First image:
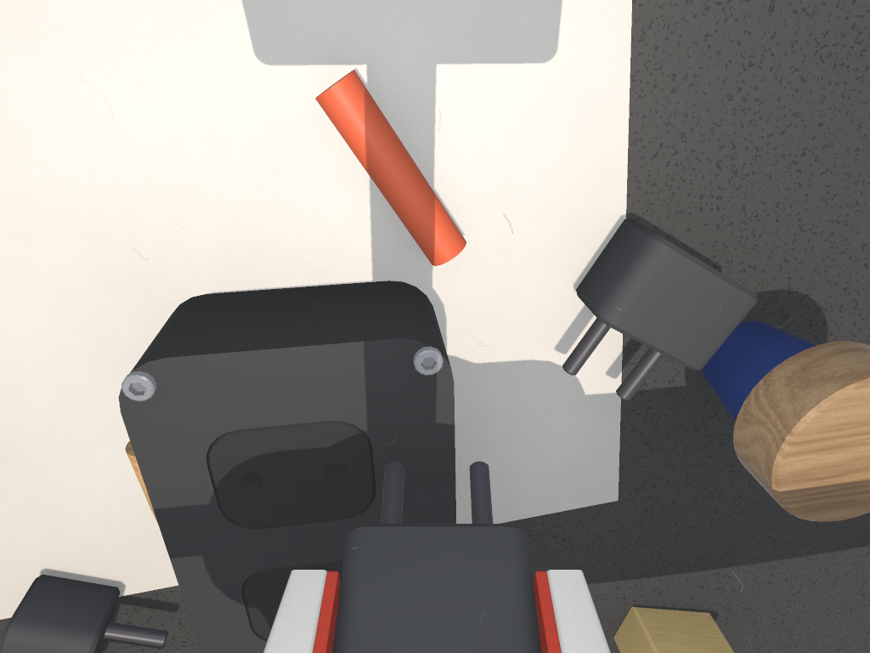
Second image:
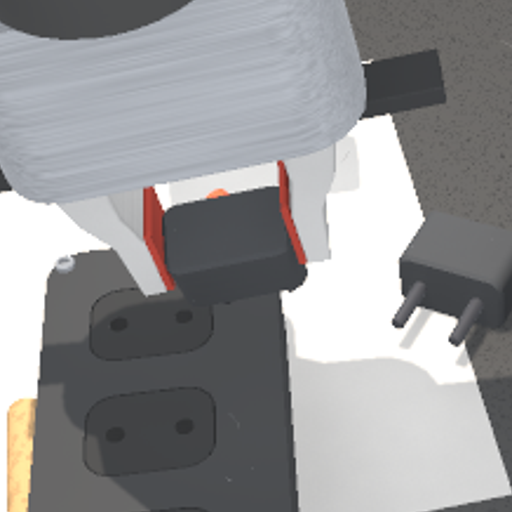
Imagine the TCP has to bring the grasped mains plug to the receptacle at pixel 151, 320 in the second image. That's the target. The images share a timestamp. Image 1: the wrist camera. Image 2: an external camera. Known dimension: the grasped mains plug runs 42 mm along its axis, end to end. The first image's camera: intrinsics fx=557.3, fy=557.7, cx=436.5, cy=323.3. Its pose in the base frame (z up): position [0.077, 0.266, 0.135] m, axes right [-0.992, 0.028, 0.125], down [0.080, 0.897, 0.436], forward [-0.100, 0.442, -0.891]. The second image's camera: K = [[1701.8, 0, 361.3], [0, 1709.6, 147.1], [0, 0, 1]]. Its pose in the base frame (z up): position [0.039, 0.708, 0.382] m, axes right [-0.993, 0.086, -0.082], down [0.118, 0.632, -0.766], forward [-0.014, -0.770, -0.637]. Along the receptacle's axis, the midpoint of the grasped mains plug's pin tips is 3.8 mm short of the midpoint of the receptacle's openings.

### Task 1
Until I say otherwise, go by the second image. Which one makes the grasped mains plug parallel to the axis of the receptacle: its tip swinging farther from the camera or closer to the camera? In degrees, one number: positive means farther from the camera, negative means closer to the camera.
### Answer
-19

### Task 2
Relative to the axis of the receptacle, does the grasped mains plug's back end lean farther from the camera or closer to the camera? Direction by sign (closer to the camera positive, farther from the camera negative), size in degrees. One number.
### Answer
19

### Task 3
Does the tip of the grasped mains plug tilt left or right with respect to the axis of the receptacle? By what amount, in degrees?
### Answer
10° right

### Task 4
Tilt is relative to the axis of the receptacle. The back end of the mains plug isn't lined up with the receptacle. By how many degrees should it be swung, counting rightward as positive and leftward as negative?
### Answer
+10°
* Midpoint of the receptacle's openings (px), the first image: x=294, y=477
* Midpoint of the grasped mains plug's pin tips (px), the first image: x=436, y=465
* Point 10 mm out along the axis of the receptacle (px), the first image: x=289, y=509
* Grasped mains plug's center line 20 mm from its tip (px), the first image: x=436, y=554
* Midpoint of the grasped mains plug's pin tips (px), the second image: x=259, y=292
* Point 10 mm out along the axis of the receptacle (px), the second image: x=145, y=296
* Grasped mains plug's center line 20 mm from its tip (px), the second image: x=243, y=262
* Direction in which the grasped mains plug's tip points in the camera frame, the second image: [0.17, 0.49, 0.86]
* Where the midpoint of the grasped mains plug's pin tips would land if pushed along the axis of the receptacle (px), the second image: x=261, y=301
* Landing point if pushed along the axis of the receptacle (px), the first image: x=434, y=454
